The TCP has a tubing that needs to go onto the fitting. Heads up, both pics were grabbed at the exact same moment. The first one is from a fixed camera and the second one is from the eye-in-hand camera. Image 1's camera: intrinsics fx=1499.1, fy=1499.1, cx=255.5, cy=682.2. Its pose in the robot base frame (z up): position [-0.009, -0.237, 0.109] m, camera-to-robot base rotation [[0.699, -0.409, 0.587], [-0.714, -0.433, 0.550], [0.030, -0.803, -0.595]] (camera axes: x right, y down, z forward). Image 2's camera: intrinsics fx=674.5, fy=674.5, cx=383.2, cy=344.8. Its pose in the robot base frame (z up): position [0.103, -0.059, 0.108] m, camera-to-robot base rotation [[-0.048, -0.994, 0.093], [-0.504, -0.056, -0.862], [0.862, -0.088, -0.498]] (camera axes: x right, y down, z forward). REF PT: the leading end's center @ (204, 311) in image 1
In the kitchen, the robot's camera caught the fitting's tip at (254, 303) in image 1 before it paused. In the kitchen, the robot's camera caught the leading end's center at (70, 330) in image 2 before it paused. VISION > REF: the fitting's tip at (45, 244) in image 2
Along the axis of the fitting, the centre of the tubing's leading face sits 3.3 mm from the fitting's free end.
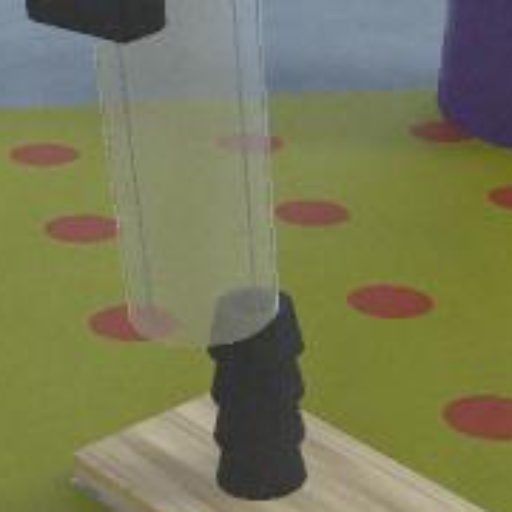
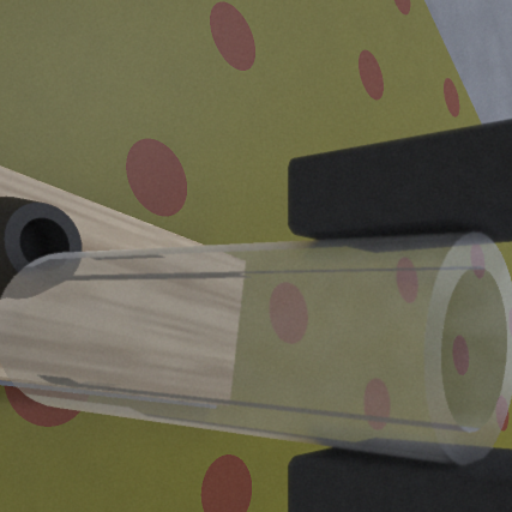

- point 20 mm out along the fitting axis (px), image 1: (247, 150)
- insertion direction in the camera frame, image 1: [0.04, 0.77, 0.64]
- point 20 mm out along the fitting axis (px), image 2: (158, 229)
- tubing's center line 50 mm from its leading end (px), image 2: (447, 347)
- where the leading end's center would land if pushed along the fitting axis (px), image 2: (53, 330)
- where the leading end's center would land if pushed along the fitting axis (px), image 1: (205, 335)
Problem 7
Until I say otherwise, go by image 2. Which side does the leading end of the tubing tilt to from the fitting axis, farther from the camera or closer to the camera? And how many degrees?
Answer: 0°
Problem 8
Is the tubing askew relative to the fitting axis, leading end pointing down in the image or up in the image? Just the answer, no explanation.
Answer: up
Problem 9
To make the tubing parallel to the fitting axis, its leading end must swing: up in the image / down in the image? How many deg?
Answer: down, 2°
